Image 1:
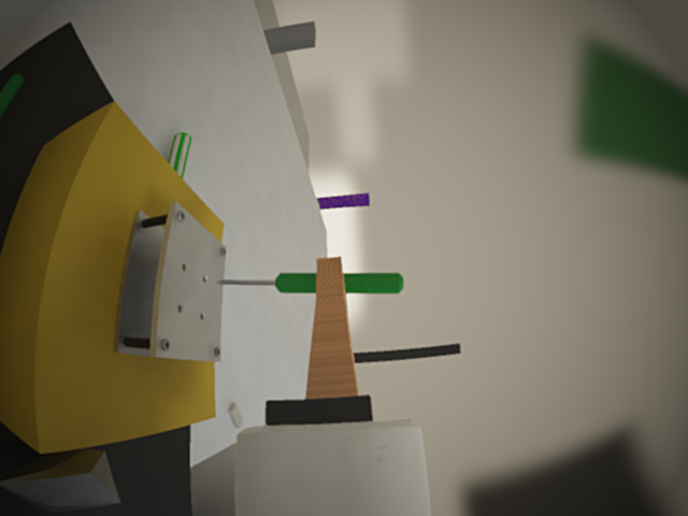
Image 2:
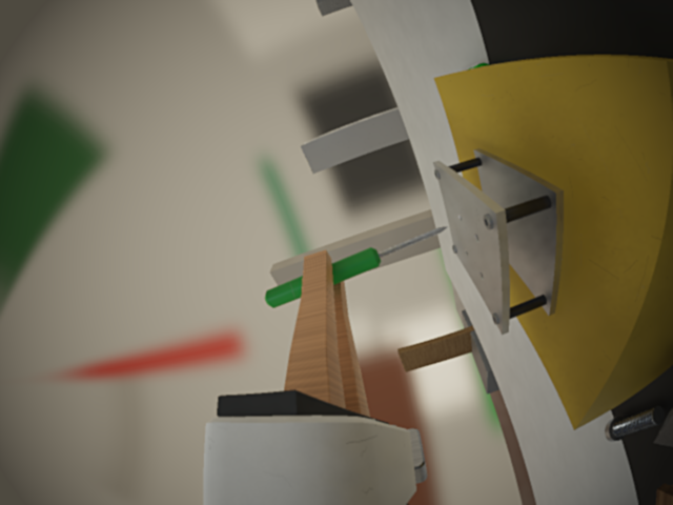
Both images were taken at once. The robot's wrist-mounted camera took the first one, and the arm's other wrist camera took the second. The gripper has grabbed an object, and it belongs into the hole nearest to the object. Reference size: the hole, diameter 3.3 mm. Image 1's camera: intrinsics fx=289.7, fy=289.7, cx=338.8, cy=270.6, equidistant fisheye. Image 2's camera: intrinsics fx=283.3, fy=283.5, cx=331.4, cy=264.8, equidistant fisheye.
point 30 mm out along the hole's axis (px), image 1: [254, 275]
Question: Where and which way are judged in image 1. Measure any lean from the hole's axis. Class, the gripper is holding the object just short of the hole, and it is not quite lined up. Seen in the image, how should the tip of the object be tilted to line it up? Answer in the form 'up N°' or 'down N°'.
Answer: down 3.9°
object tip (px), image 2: [447, 226]
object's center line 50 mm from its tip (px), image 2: [350, 266]
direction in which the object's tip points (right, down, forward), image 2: [0.91, -0.38, -0.19]
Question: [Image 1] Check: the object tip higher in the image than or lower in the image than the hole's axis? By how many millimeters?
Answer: lower, 1.9 mm
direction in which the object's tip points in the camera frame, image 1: [-0.99, 0.00, 0.13]
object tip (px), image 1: [215, 282]
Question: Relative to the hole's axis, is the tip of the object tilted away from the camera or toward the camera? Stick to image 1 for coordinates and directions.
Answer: away
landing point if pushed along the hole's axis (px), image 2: [462, 222]
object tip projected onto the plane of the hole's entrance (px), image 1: [203, 282]
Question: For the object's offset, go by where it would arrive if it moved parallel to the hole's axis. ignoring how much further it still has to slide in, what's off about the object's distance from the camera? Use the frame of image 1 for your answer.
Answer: it's too close
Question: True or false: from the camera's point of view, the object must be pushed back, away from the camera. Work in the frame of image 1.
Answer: True
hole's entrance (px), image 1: [205, 279]
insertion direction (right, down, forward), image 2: [0.92, -0.31, -0.24]
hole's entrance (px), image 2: [460, 218]
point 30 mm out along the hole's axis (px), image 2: [402, 237]
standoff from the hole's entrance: 7.6 mm
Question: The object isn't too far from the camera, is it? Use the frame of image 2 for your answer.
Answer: No, it isn't.
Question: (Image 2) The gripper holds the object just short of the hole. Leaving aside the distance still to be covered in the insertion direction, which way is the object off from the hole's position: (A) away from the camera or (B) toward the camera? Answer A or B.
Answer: B
